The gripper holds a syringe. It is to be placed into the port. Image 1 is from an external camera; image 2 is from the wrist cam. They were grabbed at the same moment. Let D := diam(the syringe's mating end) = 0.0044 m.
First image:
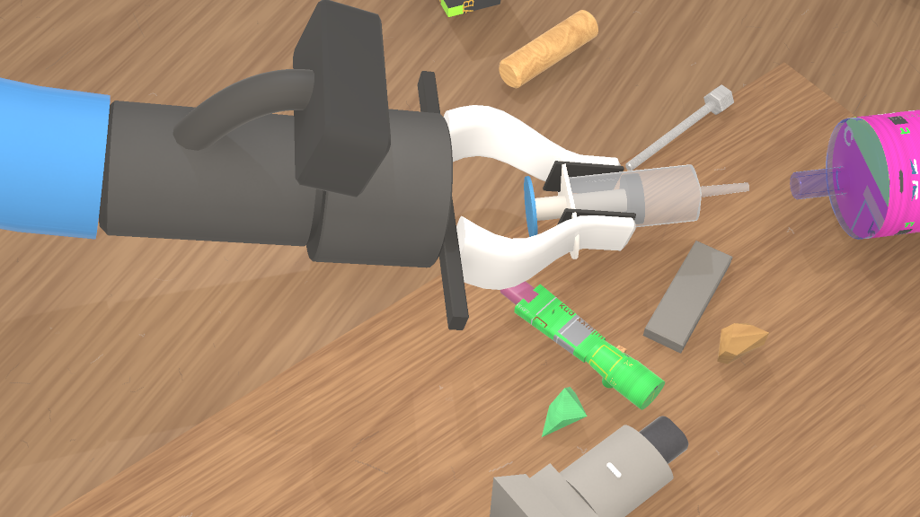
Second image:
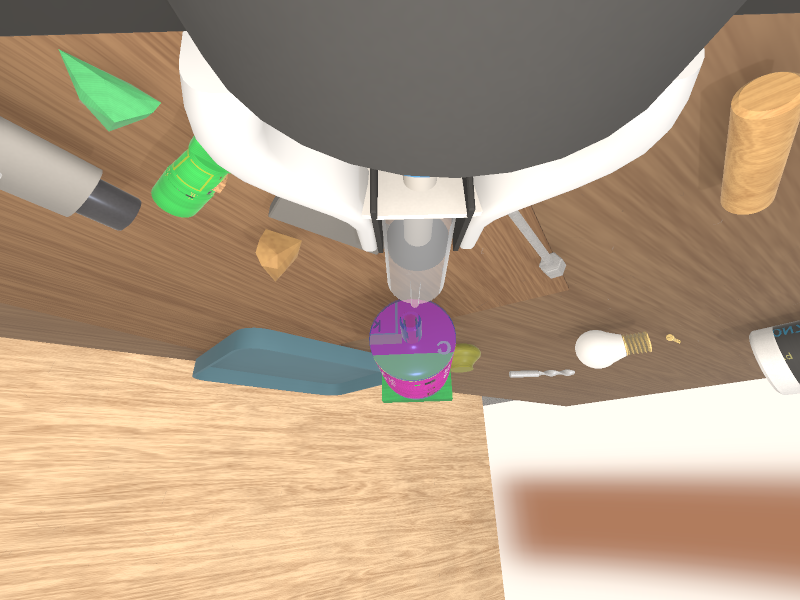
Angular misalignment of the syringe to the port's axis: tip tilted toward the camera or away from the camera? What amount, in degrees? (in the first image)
4.3 degrees toward
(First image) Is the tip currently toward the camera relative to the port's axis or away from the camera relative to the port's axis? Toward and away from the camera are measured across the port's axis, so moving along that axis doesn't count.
Away
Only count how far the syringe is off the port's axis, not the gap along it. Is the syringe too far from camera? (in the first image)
Yes
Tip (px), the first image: [748, 186]
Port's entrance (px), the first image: [795, 186]
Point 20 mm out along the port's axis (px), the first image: [748, 191]
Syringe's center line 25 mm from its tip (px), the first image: [687, 193]
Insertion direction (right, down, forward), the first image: [0.99, -0.12, 0.12]
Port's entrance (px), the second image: [410, 320]
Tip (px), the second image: [414, 304]
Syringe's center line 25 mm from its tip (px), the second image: [415, 276]
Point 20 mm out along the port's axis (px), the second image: [408, 305]
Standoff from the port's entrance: 19 mm
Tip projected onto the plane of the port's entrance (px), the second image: [416, 319]
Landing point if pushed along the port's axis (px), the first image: [792, 181]
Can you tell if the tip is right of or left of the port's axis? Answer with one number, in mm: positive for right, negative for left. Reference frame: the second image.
3
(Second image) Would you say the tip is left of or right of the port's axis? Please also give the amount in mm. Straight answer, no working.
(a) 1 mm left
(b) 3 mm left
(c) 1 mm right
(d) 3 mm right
d
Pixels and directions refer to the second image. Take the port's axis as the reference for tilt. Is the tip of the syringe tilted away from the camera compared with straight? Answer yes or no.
no
